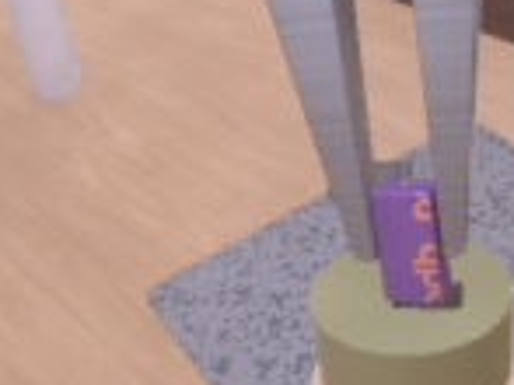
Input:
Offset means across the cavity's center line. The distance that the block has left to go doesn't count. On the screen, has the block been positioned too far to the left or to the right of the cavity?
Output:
It has been positioned too far to the left.
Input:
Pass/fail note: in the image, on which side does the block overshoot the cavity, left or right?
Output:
Left
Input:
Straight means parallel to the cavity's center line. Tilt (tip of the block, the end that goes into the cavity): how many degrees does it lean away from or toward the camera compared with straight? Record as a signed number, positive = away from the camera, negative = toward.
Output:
-7°
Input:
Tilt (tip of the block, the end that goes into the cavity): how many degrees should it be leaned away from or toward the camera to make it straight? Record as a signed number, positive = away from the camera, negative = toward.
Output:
7°
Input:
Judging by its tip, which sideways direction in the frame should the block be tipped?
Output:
Left
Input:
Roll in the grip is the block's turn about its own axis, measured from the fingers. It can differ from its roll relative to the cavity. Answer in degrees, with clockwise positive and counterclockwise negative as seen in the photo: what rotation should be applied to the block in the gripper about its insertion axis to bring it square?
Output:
-11°
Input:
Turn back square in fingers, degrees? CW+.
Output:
-11°
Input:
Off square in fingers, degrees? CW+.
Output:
+11°
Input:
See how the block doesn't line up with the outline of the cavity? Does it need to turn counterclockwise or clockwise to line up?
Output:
counterclockwise
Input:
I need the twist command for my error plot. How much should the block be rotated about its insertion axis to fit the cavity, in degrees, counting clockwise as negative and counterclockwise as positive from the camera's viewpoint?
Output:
11°
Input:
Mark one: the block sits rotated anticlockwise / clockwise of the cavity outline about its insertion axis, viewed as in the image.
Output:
clockwise
